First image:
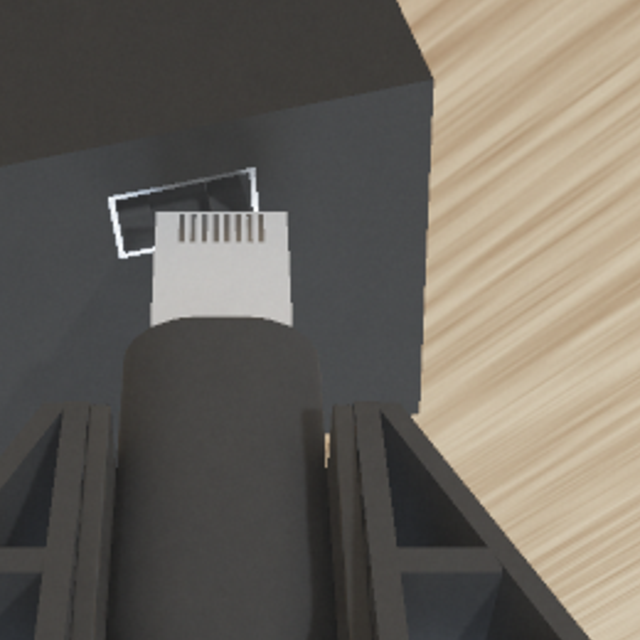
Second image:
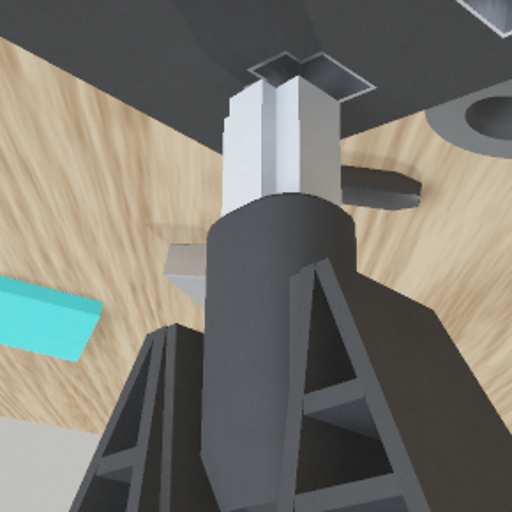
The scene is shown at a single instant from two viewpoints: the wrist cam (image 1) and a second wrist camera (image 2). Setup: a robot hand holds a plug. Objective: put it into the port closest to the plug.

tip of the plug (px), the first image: x=221, y=236
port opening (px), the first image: x=185, y=213
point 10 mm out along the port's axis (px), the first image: x=207, y=296
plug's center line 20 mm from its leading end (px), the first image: x=221, y=413
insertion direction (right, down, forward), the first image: [-0.21, -0.70, 0.69]
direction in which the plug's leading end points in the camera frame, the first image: [0.00, -0.68, 0.73]
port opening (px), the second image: x=308, y=87
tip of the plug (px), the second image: x=280, y=108
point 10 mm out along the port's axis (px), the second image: x=293, y=169
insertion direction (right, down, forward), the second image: [0.18, -0.96, 0.22]
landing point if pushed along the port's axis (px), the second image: x=284, y=88
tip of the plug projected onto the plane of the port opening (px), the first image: x=215, y=216

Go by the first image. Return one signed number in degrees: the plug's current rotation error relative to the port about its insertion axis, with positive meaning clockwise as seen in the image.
5

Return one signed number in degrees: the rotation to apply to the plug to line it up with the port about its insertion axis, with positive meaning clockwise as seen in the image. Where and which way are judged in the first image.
-5

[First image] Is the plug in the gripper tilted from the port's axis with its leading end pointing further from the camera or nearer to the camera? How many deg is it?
5° further

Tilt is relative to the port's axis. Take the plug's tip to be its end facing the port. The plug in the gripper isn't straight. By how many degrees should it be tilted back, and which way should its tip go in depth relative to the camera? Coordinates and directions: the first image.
5°, tip toward the camera

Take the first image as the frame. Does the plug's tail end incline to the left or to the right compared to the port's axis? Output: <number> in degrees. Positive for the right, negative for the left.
-11

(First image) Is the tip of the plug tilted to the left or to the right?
The tip is tilted to the right.

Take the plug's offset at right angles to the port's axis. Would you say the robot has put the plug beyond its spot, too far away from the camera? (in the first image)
Yes

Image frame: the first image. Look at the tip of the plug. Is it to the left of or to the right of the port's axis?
right
